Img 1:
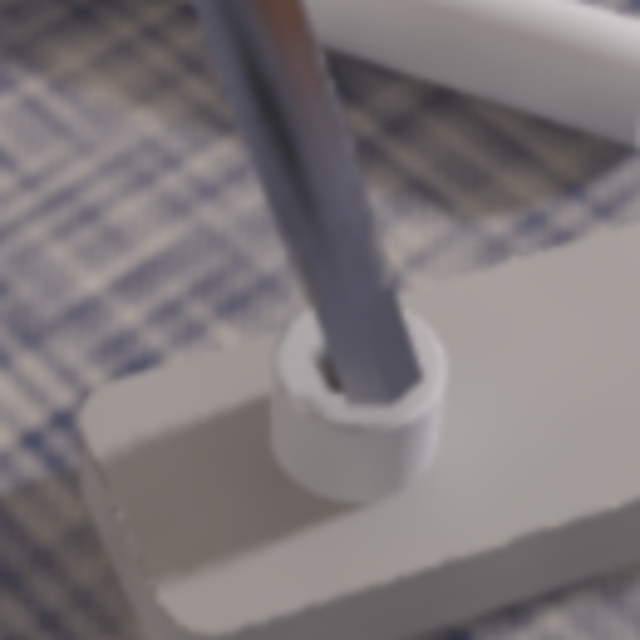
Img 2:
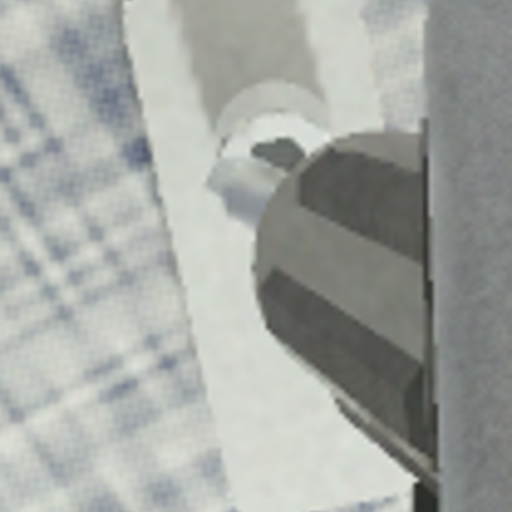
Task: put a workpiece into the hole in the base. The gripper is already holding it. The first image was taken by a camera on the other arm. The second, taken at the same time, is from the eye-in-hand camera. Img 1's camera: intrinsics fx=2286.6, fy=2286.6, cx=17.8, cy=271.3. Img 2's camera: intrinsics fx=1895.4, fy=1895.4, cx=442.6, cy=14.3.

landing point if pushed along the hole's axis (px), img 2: [234, 173]
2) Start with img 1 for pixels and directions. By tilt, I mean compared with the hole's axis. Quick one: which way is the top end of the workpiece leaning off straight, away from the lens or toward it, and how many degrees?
Away from the lens, 6°
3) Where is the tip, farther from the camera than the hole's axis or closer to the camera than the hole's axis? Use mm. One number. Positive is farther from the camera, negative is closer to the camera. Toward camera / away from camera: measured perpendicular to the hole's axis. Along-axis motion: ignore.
-4.0
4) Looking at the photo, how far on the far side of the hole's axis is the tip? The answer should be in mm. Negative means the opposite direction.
-4.0
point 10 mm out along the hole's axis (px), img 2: [281, 207]
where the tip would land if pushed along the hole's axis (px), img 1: [379, 406]
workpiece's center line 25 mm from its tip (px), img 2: [294, 215]
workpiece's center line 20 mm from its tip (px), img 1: [307, 168]
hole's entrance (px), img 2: [277, 168]
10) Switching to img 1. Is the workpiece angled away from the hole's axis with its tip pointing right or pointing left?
right
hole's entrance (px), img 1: [359, 360]
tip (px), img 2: [235, 184]
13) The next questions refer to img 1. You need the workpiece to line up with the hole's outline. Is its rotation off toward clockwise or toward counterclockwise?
It's off toward clockwise.
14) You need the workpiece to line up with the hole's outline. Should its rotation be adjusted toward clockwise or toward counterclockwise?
It should be adjusted toward counterclockwise.
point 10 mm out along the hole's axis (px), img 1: [367, 270]
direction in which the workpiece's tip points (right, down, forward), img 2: [-0.31, -0.02, 0.95]
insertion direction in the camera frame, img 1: [0.05, 0.66, 0.75]
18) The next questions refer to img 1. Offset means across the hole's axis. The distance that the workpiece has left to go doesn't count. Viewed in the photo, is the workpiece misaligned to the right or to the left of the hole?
Right
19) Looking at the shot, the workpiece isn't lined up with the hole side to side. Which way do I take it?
Left
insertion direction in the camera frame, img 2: [-0.12, -0.30, 0.95]
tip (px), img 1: [382, 381]
